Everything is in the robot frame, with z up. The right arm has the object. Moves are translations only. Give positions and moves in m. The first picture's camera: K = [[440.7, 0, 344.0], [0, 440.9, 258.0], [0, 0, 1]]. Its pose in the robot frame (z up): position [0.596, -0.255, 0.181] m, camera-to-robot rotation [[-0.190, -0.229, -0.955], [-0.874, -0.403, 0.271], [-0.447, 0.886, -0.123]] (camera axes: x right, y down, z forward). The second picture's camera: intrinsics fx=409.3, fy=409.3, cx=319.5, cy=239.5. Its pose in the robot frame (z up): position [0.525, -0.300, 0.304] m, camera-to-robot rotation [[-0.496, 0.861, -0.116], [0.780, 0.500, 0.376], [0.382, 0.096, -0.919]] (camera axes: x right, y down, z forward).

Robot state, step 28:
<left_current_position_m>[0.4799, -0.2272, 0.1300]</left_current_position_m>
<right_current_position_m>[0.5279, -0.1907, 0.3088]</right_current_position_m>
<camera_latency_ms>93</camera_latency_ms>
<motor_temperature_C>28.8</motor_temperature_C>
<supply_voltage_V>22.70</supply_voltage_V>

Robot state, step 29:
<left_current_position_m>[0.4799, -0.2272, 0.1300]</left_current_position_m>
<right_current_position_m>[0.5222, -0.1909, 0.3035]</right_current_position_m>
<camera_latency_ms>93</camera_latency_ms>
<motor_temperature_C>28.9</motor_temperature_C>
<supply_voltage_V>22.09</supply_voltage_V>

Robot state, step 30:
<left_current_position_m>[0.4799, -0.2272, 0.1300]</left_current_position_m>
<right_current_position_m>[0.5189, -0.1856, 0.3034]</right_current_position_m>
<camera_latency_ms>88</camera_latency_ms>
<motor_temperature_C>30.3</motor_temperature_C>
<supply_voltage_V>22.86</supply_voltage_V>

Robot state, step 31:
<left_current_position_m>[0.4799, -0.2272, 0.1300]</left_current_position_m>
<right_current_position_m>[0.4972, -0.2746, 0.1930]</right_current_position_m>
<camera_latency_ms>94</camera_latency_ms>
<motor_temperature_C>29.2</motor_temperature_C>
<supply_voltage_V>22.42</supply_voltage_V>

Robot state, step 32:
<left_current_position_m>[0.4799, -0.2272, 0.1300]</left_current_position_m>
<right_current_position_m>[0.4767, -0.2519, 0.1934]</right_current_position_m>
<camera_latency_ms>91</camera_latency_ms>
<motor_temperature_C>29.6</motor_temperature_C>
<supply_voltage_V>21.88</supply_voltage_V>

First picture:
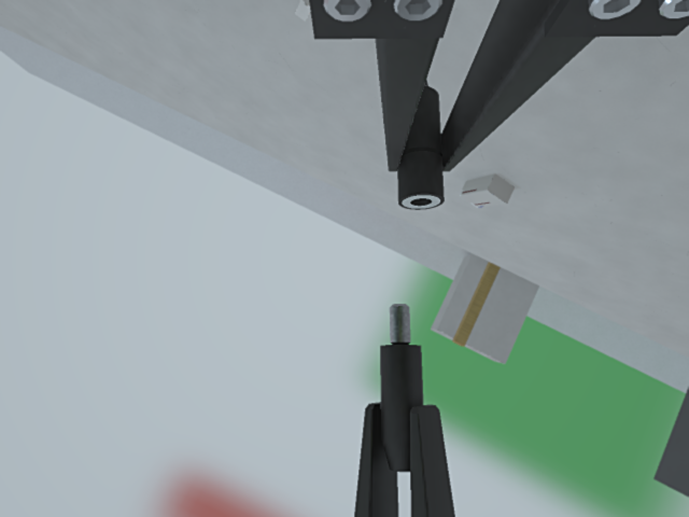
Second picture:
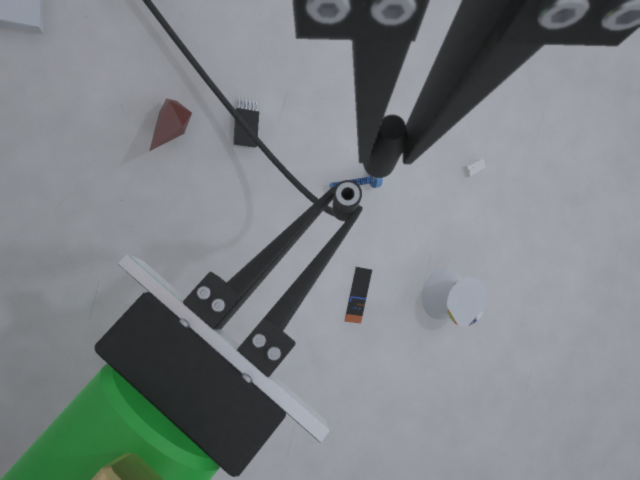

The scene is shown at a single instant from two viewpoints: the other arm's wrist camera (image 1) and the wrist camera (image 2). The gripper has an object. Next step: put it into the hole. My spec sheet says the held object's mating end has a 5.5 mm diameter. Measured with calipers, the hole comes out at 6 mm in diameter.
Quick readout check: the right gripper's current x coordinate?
0.4767
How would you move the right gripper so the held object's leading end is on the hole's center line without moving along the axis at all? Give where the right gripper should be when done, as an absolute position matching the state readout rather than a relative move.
[0.4821, -0.2580, 0.1903]
